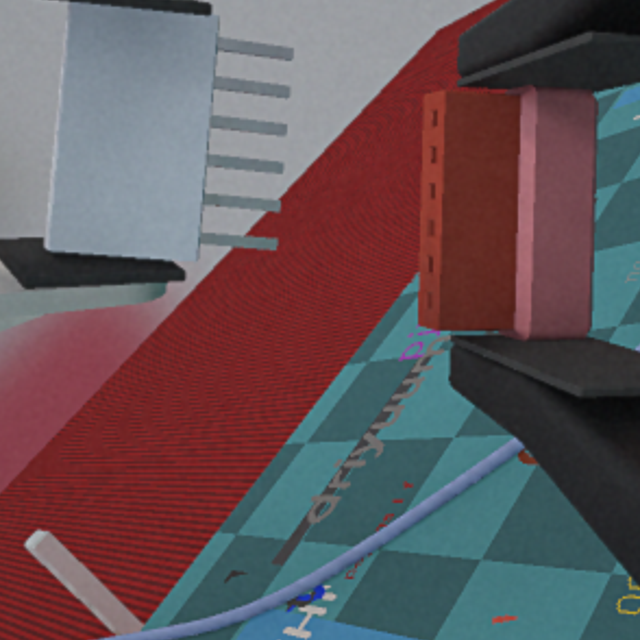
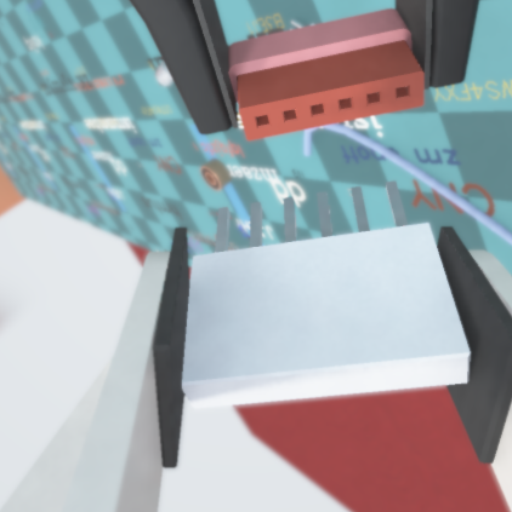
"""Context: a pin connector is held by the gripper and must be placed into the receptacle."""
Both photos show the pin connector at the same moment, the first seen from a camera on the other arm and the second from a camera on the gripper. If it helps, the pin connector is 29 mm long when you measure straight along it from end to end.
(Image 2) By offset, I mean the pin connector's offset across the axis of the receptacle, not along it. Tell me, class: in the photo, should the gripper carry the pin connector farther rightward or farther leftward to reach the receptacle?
It should carry it farther rightward.

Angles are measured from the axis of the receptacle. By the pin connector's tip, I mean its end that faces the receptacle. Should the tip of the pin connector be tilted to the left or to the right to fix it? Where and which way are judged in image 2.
The tip should be tilted to the left.

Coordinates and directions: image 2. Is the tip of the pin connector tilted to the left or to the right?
The tip is tilted to the right.

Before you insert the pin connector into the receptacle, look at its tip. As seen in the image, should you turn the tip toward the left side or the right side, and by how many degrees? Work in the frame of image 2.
The left side, 4 degrees

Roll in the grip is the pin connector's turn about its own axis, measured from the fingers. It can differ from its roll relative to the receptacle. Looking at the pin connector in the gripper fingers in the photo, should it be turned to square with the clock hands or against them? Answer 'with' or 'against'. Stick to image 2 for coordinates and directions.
with
